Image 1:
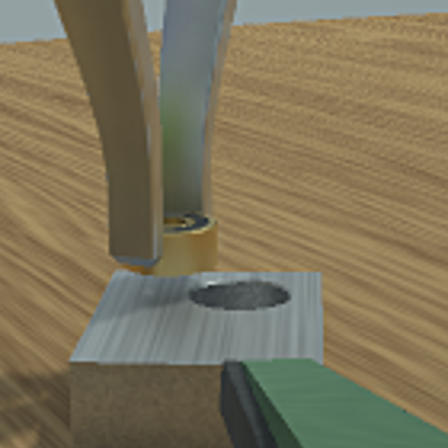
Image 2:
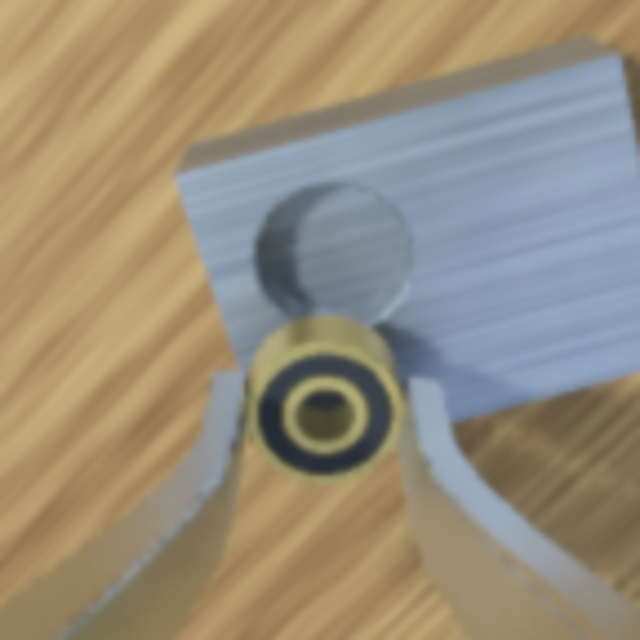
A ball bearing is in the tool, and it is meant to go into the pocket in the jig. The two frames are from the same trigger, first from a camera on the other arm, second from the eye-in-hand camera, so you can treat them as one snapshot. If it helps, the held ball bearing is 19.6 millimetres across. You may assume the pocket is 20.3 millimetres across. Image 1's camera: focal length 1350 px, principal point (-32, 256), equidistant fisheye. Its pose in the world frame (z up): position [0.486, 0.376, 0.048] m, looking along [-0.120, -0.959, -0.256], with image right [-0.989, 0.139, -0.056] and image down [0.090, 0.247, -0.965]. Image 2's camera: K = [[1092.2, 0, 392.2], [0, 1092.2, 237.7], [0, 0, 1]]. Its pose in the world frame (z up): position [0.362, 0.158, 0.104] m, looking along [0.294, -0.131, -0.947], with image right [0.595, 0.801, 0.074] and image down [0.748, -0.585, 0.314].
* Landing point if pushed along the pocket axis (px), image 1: (170, 285)
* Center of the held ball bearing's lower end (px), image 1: (169, 263)
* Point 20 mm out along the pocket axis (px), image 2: (338, 319)
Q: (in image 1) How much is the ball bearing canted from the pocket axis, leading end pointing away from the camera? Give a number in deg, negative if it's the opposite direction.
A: 0
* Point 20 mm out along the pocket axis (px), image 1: (239, 195)
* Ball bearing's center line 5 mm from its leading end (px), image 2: (324, 402)
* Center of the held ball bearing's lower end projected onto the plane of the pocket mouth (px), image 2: (323, 369)
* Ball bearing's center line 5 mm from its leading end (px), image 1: (169, 239)
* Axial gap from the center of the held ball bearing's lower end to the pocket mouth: 5 mm
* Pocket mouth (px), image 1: (239, 294)
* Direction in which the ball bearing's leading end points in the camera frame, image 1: [0.06, 0.96, 0.26]
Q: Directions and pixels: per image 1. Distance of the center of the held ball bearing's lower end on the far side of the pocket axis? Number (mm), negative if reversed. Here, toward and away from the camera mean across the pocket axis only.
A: 7
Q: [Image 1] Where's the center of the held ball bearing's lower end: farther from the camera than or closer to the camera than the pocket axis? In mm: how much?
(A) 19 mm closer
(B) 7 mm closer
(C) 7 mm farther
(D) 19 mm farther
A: C
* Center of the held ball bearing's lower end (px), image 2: (324, 384)
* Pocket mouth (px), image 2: (334, 260)
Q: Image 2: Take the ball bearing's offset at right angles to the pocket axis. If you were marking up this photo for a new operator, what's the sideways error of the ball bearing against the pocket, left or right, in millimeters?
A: Left, 2 mm
